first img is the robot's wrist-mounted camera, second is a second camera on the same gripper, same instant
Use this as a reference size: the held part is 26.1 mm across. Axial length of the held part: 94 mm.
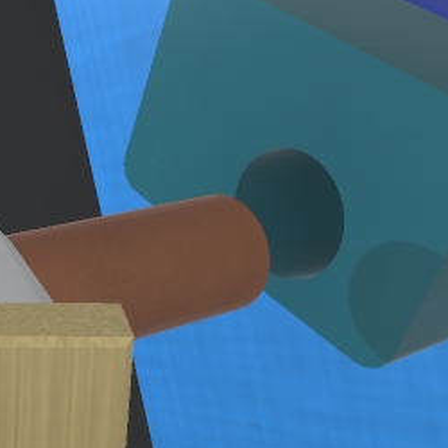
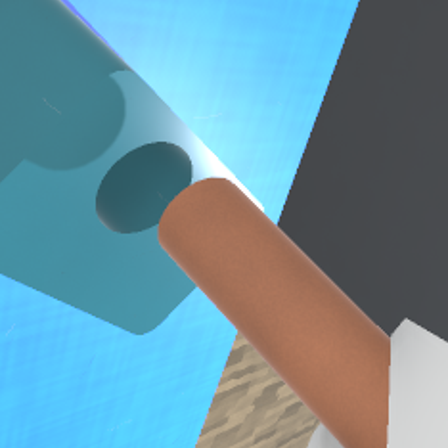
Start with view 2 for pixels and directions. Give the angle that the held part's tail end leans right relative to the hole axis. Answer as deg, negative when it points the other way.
-1

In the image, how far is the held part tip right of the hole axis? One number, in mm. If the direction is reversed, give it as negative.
+5.3

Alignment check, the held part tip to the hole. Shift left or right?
left

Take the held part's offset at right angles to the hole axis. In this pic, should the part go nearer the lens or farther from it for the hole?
Farther

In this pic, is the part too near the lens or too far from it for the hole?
Too near
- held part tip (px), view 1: [222, 252]
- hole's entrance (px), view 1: [286, 214]
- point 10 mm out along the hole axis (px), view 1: [257, 221]
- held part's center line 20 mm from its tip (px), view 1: [156, 268]
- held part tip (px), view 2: [199, 216]
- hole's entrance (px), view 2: [146, 189]
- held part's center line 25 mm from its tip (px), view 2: [255, 275]
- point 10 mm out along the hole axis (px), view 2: [166, 210]
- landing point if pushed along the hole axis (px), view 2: [157, 173]
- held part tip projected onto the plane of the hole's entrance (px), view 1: [282, 236]

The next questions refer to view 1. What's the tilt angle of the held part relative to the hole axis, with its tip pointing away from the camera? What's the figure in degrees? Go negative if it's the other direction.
0
